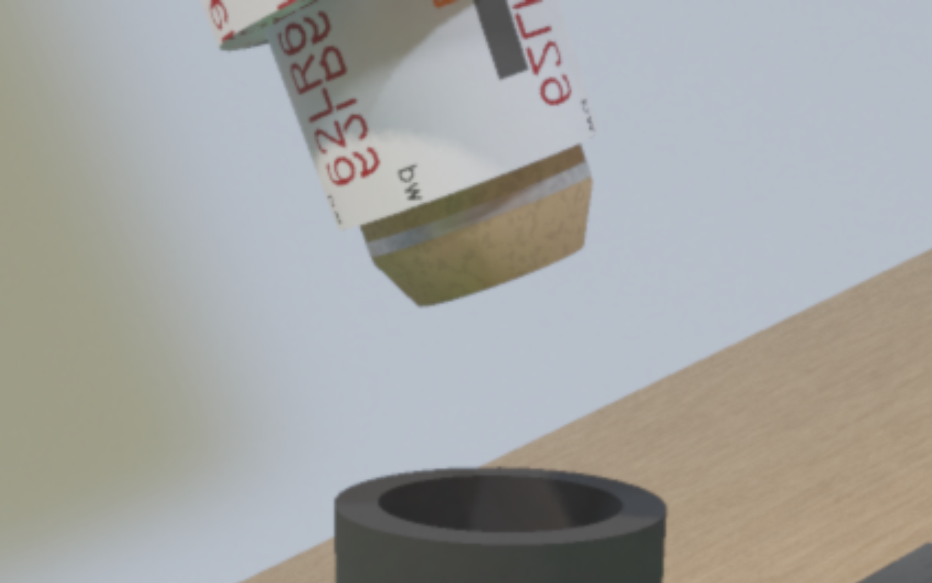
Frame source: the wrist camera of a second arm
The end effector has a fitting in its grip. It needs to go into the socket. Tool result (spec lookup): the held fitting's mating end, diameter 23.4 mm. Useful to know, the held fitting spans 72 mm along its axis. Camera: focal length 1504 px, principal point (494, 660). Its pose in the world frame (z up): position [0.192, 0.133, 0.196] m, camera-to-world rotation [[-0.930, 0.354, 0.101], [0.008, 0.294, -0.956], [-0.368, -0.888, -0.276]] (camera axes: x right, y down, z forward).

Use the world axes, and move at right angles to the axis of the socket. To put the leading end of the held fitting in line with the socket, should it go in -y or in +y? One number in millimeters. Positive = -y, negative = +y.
3.1

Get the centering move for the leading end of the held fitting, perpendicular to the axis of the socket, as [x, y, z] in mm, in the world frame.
[-0.5, -3.1, -0.1]

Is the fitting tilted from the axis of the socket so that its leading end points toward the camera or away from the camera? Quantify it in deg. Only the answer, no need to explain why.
away, 0.7°

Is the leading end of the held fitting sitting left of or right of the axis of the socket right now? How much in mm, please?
left, 0.4 mm

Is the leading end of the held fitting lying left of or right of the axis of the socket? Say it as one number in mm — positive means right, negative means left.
-0.4

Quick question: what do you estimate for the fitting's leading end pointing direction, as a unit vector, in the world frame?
[0.04, -0.04, -1.00]

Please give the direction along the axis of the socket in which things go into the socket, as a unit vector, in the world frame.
[0.38, -0.04, -0.92]

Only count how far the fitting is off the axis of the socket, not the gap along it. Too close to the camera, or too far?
Too close.

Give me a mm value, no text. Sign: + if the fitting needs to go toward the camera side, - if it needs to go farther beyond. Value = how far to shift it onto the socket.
-3.1

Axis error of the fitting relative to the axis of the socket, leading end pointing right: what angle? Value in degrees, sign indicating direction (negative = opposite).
20.4

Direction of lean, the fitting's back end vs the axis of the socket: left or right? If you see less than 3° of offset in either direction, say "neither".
left

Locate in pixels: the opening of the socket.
(500, 501)

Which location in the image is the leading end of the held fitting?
(500, 275)

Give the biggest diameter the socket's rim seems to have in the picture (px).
245 px

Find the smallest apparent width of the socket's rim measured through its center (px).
57 px

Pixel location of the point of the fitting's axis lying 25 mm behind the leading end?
(414, 23)

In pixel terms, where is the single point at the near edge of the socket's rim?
(500, 532)

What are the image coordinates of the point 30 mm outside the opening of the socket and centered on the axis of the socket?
(505, 214)

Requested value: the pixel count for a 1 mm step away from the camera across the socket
2.1

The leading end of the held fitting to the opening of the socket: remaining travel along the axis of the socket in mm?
24.2 mm

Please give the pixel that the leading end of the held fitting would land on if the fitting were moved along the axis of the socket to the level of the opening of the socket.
(496, 508)

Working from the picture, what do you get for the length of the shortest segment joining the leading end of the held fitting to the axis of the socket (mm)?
3.1 mm
